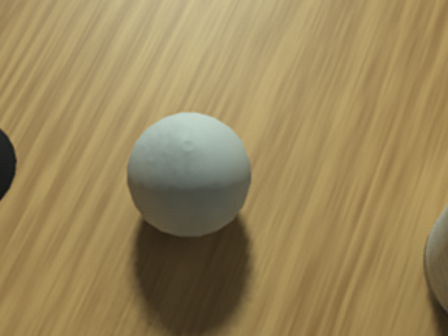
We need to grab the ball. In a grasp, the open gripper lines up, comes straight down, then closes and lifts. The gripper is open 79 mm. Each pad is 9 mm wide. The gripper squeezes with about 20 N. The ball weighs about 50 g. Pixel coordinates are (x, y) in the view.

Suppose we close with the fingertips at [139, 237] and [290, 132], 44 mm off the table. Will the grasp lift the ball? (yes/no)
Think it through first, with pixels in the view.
Way in: clear.
The fingers overlap it by 7 mm from their tips.
They meet a corner or a slope.
That's too steep for friction to hold.
Answer: no
